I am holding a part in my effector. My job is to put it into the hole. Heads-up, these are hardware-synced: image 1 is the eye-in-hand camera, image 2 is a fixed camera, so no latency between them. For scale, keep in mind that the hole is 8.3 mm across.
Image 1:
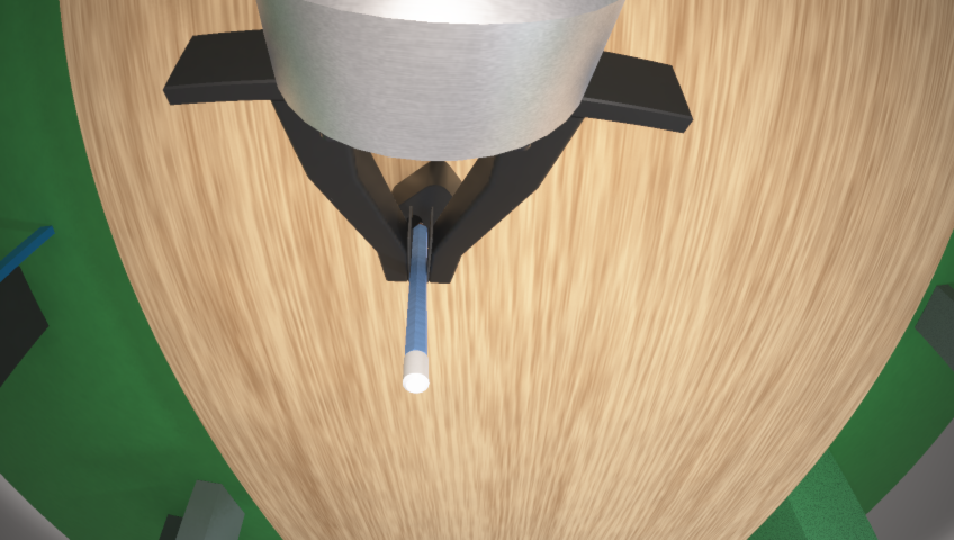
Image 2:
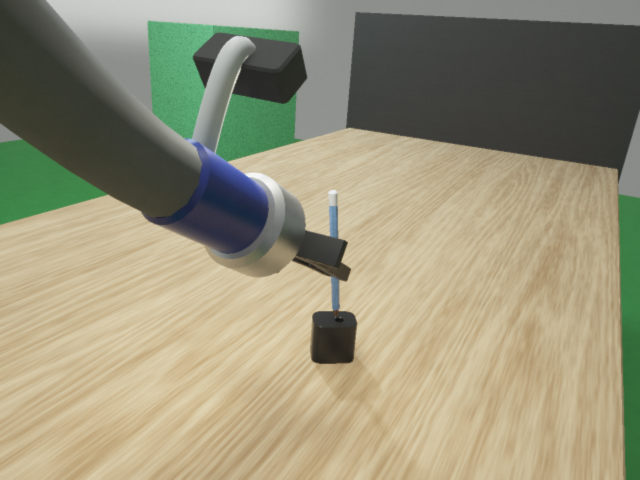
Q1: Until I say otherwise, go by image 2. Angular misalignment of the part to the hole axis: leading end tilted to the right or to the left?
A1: right
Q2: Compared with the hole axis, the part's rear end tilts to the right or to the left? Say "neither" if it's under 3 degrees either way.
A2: left
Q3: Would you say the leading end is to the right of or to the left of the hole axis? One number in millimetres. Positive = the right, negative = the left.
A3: -3.1
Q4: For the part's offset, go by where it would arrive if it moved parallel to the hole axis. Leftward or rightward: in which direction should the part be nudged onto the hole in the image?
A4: Rightward
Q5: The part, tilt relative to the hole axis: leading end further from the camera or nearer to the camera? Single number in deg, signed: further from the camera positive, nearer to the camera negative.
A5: 4
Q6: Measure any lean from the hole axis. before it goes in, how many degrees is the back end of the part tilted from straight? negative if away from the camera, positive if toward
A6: +4°
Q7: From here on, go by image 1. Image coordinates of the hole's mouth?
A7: (414, 222)
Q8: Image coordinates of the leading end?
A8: (420, 222)
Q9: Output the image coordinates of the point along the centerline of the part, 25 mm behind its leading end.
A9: (420, 241)
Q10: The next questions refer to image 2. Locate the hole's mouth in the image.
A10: (339, 319)
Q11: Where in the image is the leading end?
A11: (336, 318)
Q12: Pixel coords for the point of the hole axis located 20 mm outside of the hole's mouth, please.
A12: (341, 300)
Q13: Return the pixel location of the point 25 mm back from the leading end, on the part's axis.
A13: (335, 295)
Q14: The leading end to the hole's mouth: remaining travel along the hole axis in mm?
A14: 0.2 mm
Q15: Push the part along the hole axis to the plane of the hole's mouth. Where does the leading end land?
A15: (336, 318)
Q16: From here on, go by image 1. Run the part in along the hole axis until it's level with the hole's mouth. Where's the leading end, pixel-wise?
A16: (420, 222)
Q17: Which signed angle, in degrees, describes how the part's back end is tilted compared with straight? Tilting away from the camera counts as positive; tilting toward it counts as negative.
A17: -7°
